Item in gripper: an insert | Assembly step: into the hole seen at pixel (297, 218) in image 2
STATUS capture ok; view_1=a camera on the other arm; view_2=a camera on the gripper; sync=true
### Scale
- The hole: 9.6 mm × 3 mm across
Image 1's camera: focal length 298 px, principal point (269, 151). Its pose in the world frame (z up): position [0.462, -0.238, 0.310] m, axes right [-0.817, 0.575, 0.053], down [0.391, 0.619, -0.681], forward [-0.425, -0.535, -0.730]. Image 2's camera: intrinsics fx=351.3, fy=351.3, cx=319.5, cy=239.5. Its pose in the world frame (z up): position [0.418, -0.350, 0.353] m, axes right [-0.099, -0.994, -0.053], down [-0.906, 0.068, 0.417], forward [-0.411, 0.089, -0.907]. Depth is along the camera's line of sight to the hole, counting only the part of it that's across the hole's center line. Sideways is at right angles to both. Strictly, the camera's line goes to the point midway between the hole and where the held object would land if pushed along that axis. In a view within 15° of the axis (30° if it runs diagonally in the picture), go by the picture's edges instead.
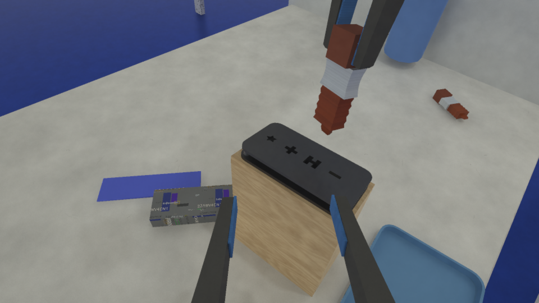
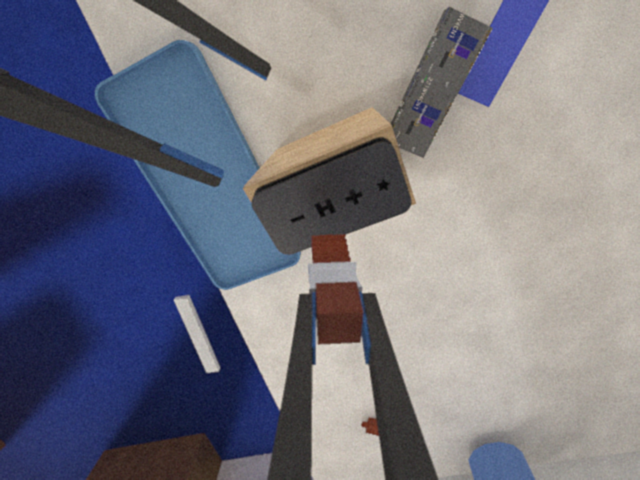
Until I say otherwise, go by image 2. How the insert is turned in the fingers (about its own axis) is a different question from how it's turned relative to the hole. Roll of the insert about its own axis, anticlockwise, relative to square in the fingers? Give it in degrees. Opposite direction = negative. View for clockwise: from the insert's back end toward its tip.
0
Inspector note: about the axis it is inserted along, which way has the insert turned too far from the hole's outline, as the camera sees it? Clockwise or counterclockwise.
clockwise
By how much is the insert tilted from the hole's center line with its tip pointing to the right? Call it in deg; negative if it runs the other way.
-3
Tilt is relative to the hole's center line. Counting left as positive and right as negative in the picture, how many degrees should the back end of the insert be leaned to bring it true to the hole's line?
3°
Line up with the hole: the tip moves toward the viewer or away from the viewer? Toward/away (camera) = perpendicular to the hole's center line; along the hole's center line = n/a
away
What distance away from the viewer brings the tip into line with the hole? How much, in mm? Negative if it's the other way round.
3.9
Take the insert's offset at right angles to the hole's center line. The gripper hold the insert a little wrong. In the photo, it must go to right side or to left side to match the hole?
Left side
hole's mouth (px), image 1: (334, 174)
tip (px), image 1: (325, 132)
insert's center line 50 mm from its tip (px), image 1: (345, 64)
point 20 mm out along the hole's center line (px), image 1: (343, 154)
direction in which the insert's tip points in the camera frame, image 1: [-0.13, 0.79, 0.60]
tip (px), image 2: (327, 236)
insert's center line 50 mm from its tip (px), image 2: (335, 294)
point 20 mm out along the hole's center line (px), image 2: (296, 235)
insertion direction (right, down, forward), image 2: [-0.01, -0.54, 0.84]
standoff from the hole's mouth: 26.1 mm
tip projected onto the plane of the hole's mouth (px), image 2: (326, 214)
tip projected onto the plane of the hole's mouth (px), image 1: (316, 160)
